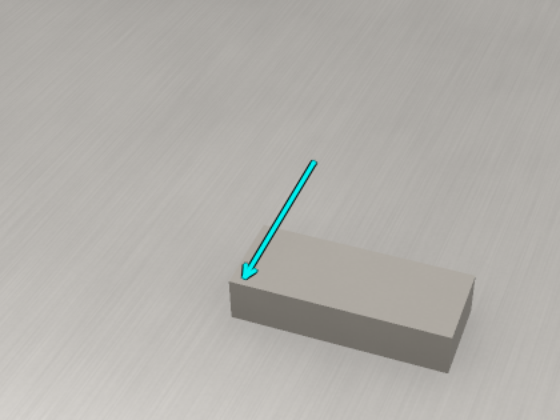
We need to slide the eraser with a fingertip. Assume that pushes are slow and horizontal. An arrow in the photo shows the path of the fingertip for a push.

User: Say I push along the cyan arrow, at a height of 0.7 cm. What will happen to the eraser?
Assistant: It slides, and turns counterclockwise by about 35° (seen from above).
